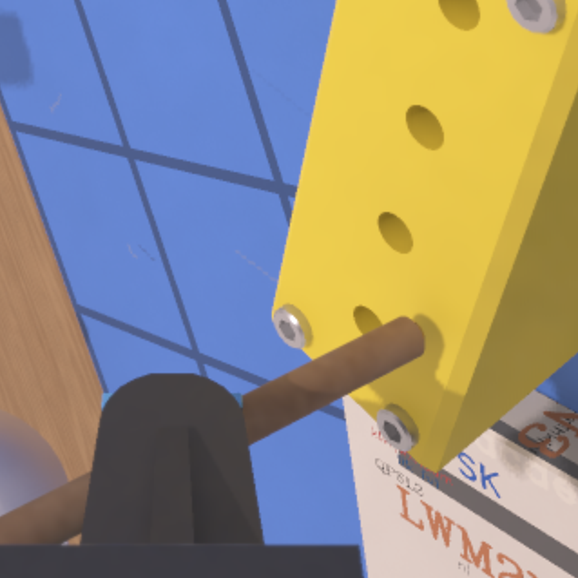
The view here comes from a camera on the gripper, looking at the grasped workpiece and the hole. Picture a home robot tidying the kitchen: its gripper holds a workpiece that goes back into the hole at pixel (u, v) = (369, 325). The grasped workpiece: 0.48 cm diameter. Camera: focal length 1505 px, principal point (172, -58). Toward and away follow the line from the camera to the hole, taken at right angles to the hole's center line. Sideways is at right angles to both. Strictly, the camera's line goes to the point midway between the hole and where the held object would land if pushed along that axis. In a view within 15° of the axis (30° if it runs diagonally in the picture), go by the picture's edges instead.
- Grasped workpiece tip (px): (415, 333)
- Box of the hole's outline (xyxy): [353, 305, 385, 344]
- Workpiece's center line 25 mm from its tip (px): (233, 426)
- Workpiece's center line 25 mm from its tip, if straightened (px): (252, 459)
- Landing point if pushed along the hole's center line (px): (429, 323)
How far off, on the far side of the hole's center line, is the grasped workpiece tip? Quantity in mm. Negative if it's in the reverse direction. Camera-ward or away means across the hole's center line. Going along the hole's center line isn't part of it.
-10.6
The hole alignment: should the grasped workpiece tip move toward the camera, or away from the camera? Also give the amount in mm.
Away, 10.6 mm
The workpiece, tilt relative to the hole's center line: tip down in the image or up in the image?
Down
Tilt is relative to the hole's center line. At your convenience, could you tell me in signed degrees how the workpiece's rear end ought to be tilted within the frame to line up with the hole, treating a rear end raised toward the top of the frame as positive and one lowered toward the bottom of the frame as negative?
-9°
